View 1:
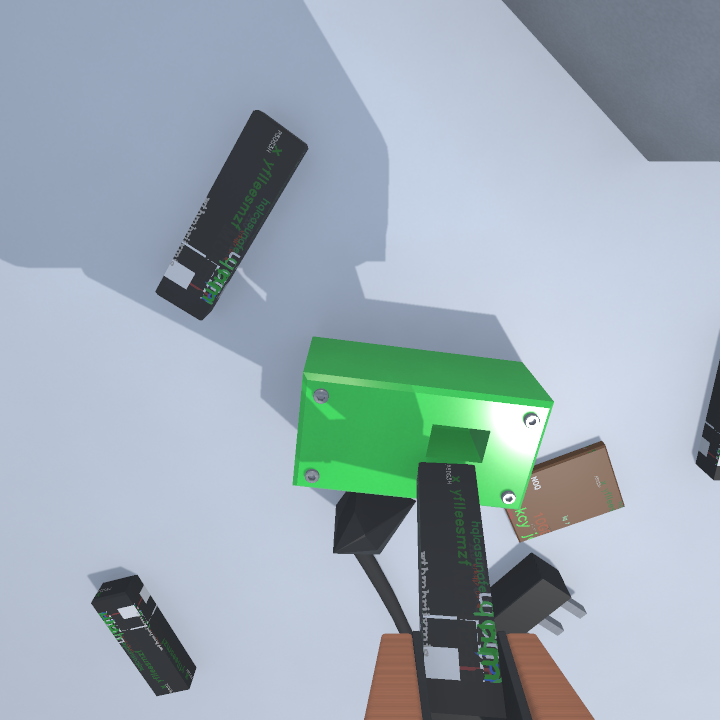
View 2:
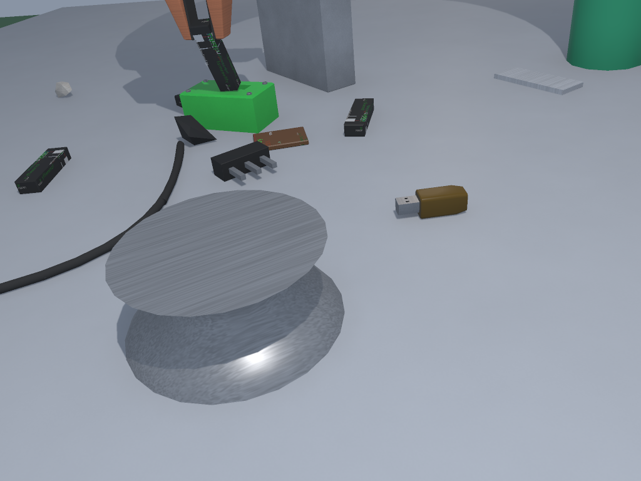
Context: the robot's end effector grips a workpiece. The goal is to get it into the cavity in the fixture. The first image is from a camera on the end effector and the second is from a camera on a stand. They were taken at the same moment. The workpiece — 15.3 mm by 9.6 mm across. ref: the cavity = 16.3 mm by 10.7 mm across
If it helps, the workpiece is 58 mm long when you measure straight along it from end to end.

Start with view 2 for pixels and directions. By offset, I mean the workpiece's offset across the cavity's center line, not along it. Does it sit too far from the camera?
No.

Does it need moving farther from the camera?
Yes.

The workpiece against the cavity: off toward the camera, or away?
toward the camera

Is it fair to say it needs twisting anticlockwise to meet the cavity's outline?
No

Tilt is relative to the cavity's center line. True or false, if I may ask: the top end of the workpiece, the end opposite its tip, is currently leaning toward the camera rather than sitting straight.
True

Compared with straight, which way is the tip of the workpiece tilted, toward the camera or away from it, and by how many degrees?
Away from the camera, 18°

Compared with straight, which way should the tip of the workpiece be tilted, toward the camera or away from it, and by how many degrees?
Toward the camera, 18°

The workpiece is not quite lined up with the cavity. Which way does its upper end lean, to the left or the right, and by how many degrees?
To the left, 13°

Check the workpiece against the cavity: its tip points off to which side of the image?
Right

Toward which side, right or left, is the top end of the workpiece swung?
left

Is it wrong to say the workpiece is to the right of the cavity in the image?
Yes

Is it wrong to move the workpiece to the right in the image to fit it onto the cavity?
No

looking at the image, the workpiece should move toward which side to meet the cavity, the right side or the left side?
the right side
